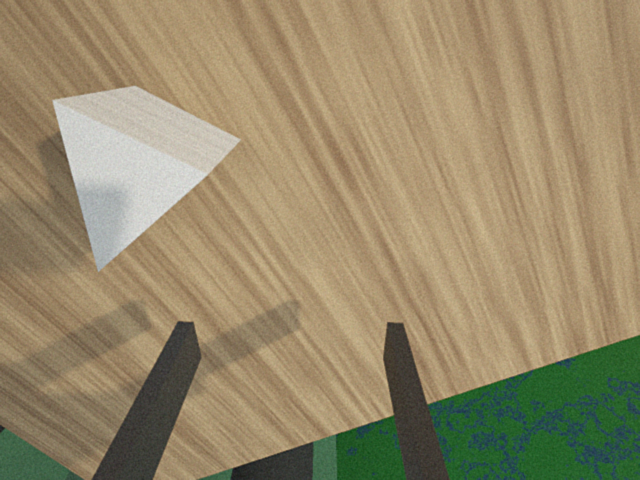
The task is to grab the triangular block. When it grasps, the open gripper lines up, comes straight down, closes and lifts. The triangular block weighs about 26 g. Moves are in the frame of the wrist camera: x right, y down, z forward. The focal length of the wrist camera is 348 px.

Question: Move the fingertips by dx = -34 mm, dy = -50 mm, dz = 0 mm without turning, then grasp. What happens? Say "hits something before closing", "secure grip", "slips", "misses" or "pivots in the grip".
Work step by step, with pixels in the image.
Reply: Open fingertips: (91, 179) and (277, 179)
Their height above the table: 15 mm
Way in: clear.
The fingers overlap it by 24 mm from their tips.
Width at the pads: 27 mm
Once gripped, the pads press on it about 25° from head-on.
Weight: about 26 g
Center of mass: (153, 167), 5 mm horizontally from the middle of where it's gripped
The pads can hold that.
Answer: secure grip
